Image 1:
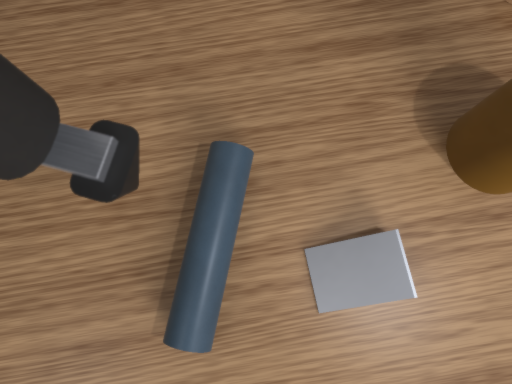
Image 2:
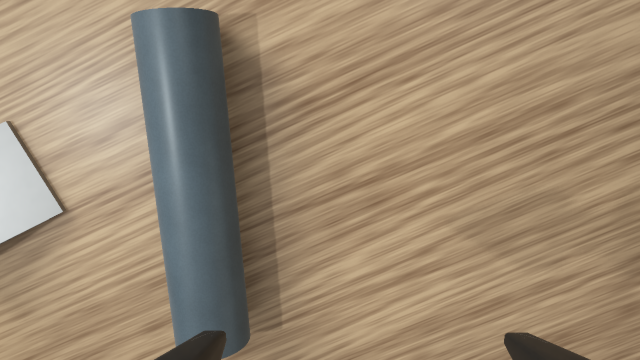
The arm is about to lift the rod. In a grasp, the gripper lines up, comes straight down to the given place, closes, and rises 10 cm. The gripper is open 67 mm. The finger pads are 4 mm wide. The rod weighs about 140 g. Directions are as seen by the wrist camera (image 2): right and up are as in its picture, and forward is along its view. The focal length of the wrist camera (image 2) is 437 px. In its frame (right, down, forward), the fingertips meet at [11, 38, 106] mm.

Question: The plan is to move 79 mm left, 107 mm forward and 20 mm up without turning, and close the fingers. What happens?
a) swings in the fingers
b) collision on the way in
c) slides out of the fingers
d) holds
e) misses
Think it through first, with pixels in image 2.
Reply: Open fingertips: [111, 217] and [248, 217]
Their height above the table: 10 mm
Way in: clear.
The fingers overlap it by 26 mm from their tips.
Width at the pads: 35 mm
Once gripped, the pads press on it head-on.
Weight: about 140 g
Center of mass: [196, 189], 15 mm horizontally from the middle of where it's gripped
The pads can hold that.
Answer: d

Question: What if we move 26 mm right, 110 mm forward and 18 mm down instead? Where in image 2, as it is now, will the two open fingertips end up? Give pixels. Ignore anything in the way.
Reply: [326, 294] and [462, 294]

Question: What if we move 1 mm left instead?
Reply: [221, 337] and [499, 339]

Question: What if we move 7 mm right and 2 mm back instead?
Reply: [252, 339] and [535, 341]

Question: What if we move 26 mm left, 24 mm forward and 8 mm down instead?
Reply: [156, 335] and [382, 336]

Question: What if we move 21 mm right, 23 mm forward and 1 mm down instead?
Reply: [313, 313] and [542, 314]
